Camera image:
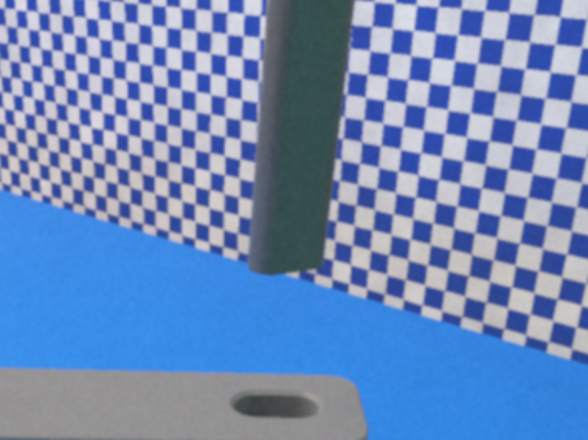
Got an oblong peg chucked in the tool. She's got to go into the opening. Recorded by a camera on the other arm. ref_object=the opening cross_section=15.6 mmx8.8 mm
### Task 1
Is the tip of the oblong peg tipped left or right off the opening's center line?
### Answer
left
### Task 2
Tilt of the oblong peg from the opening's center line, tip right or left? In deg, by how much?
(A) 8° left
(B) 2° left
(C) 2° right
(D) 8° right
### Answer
B
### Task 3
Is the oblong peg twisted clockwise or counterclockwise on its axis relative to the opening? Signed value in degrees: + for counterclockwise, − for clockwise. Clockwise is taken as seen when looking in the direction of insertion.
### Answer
25
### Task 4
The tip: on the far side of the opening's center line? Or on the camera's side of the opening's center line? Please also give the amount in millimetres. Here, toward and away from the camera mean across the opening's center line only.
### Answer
0.5 mm to the camera's side
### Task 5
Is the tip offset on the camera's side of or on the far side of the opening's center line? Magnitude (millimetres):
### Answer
0.5 mm to the camera's side
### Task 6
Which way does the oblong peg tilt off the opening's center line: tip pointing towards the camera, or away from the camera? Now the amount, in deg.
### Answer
2° away
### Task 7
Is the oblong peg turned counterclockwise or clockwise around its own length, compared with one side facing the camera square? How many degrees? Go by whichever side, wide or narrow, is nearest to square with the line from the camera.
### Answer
30° counterclockwise
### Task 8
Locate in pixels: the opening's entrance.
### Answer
(276, 403)
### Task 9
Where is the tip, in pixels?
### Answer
(285, 264)
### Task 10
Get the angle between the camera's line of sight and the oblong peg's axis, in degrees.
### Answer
67
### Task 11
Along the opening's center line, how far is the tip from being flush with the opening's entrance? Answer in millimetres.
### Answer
27.5 mm
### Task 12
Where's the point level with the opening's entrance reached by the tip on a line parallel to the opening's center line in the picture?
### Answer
(278, 404)
